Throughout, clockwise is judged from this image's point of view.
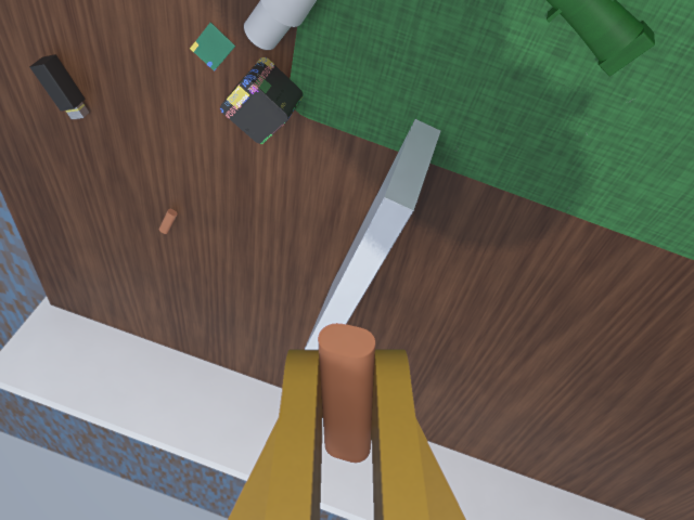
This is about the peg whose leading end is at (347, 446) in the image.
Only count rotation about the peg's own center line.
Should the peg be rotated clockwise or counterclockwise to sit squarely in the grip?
counterclockwise
